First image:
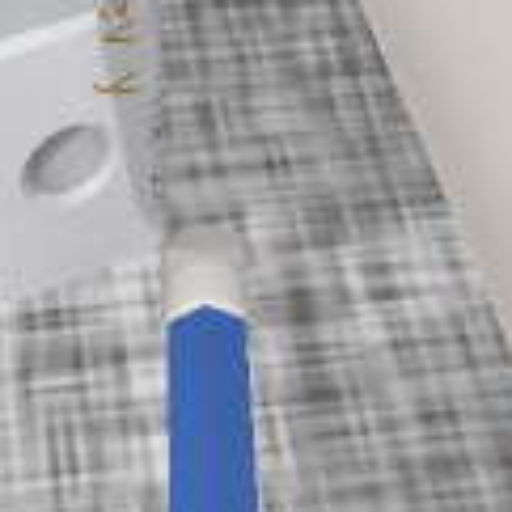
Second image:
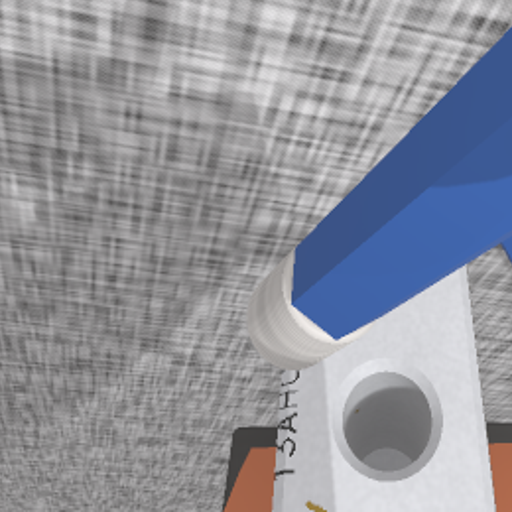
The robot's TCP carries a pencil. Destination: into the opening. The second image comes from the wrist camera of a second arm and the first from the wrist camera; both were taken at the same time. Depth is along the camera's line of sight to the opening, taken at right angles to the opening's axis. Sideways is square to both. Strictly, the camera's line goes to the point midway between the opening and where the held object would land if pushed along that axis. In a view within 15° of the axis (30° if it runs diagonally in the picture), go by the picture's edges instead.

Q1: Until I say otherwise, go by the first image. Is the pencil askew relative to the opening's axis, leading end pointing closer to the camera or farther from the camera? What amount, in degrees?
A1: Farther, 15°
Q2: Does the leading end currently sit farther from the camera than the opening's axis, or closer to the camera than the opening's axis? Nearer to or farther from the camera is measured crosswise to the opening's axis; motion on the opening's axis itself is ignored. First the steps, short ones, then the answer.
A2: The first image: leading end at [203, 253], opening at [71, 166]
The second image: leading end at [290, 320], opening at [387, 416]
Let g be the gap along the axis, d the offset away from the first image's camera, and s the offset to the right in the first image
s ≈ 7.8 mm
In the first image it looks 17.0 mm out along the axis: 0.75 g + 0.67 d - 0.02 s = 17.0
In the second image it looks 8.9 mm out along the axis: 0.25 g + 0.9 d - 0.35 s = 8.9
Solving: g = 15.1 mm, d = 8.7 mm
Final answer: Farther
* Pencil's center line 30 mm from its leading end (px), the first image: [211, 447]
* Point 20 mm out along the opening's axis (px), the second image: [386, 356]
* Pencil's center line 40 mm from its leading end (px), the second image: [487, 163]
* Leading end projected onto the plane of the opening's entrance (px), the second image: [303, 368]
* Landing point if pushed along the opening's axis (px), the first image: [149, 171]
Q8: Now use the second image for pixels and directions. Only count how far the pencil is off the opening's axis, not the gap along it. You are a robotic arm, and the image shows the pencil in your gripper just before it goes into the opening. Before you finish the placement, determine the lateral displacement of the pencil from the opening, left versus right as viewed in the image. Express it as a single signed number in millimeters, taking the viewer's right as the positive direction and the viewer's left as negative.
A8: -9.1 mm
